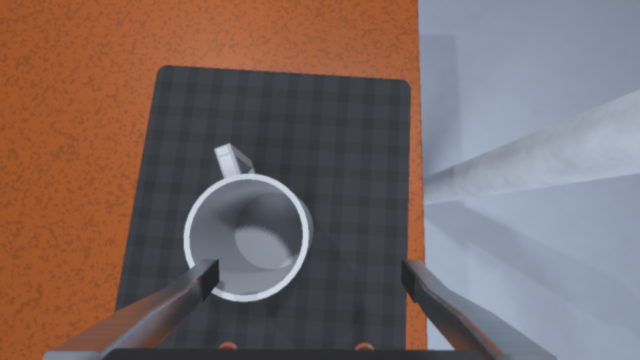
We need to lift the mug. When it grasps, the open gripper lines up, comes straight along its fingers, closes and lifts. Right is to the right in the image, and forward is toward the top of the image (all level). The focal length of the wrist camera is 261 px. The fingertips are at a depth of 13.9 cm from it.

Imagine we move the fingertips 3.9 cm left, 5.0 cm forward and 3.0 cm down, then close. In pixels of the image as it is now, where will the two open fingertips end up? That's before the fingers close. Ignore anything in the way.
(183, 185) and (326, 185)

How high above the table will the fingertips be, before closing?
8.6 cm

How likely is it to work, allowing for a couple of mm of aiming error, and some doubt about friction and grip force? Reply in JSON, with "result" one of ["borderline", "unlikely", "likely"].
{"result": "unlikely"}

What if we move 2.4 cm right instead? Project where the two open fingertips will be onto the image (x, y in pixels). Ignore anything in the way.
(265, 270) and (447, 270)

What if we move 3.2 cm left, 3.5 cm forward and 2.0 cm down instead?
(183, 206) and (337, 206)

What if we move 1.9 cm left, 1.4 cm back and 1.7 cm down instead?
(197, 289) and (362, 289)

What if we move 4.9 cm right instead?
(310, 270) and (493, 270)
